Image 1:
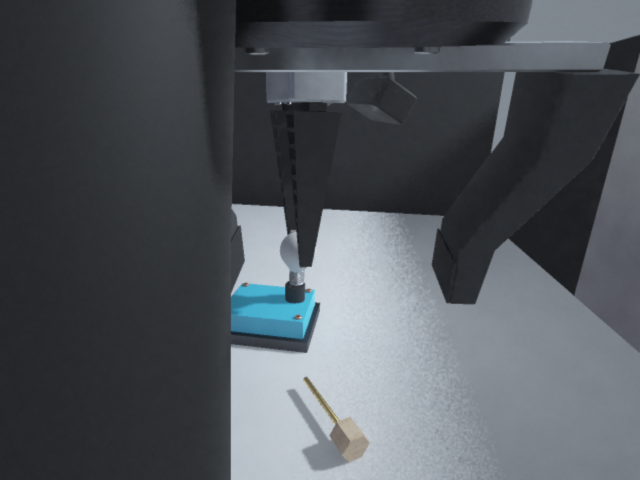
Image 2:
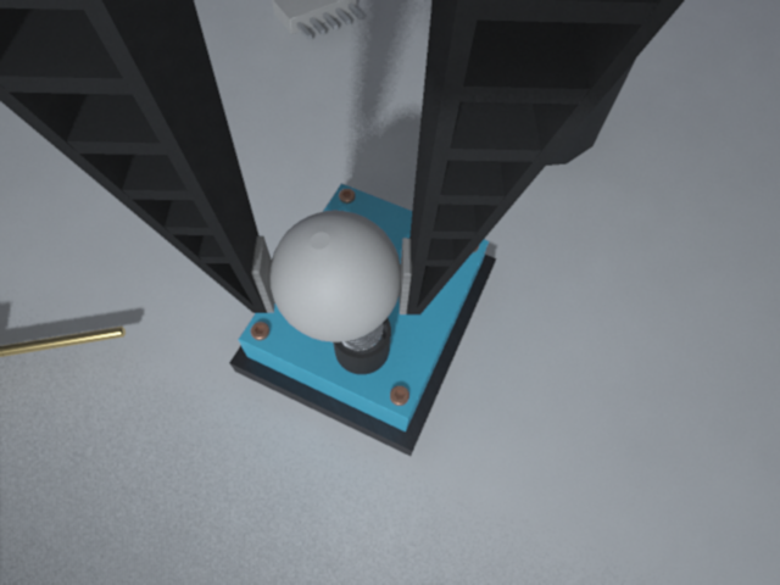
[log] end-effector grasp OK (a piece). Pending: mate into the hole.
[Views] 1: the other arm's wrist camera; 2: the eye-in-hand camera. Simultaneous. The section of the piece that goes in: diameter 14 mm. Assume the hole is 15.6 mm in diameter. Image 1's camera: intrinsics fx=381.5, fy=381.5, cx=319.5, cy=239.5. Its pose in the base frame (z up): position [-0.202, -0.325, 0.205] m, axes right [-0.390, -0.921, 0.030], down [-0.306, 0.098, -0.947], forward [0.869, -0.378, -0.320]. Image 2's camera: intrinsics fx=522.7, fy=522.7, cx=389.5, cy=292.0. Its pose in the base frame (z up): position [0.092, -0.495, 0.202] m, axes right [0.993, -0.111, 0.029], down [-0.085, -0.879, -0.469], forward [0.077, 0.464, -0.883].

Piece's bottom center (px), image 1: (296, 281)
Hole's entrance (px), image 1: (295, 284)
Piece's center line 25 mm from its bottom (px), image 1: (297, 257)
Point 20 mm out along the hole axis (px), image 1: (295, 263)
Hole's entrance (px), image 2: (361, 329)
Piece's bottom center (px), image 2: (361, 330)
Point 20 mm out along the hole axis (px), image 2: (359, 299)
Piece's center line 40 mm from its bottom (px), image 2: (329, 260)
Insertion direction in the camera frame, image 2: [-0.03, 0.47, 0.88]
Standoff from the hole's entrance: 2.4 mm
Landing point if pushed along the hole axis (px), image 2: (361, 333)
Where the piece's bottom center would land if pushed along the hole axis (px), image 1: (296, 283)
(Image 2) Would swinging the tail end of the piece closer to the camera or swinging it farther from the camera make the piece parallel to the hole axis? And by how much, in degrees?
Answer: Closer, 1°
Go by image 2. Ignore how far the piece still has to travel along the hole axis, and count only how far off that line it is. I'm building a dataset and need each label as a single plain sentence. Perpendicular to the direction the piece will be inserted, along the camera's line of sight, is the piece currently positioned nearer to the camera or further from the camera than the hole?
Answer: It is positioned nearer to the camera.
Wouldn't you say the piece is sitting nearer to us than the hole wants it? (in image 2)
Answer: Yes
